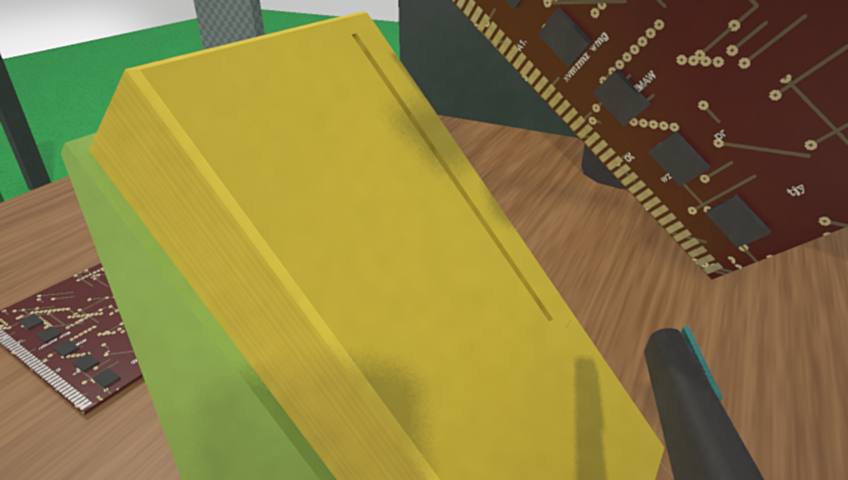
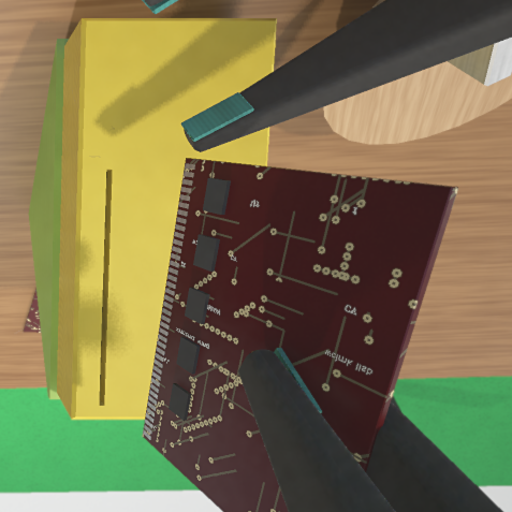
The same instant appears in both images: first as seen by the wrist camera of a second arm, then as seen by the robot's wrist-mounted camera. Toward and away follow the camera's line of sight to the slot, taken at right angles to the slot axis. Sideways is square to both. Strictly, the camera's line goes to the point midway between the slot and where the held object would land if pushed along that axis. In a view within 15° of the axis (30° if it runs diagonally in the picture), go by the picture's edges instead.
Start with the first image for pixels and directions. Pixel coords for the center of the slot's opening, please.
[455, 181]
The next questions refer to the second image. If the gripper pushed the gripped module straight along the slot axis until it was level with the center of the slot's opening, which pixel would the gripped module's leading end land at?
[124, 291]
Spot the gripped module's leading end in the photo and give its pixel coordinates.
[163, 308]
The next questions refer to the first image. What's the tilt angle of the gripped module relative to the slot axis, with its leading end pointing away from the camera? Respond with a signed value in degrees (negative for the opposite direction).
18
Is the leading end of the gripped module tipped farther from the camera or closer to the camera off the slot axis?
Farther
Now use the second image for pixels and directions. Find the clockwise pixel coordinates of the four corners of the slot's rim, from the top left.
[106, 173], [112, 173], [104, 401], [99, 401]
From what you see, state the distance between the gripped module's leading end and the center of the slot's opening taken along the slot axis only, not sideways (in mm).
34 mm
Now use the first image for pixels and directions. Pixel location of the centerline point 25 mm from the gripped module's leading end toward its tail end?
[648, 19]
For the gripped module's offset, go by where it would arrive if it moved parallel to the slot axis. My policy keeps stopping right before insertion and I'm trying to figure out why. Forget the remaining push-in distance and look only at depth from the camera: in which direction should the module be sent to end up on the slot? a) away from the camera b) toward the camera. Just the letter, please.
a
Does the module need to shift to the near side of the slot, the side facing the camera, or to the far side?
far
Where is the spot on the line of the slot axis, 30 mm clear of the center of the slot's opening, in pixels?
[553, 116]
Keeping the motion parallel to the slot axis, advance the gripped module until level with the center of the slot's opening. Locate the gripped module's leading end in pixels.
[441, 191]
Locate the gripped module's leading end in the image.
[559, 113]
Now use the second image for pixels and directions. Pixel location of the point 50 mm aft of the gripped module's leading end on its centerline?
[336, 399]
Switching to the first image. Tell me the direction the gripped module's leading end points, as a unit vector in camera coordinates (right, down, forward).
[-0.32, 0.36, 0.87]
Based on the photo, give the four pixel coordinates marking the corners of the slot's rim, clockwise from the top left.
[355, 40], [360, 38], [549, 313], [546, 318]
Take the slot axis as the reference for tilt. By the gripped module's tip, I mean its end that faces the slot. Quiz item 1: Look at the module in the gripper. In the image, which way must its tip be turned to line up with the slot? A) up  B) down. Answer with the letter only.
A
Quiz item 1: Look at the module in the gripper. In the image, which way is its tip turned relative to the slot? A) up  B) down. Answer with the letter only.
B
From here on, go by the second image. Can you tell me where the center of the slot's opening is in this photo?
[105, 290]
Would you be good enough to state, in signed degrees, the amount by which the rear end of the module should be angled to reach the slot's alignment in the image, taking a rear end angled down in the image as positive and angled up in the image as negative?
-3°
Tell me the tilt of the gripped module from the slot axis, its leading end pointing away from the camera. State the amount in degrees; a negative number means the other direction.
-20
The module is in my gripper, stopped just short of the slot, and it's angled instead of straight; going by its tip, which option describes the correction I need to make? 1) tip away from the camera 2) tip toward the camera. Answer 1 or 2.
1
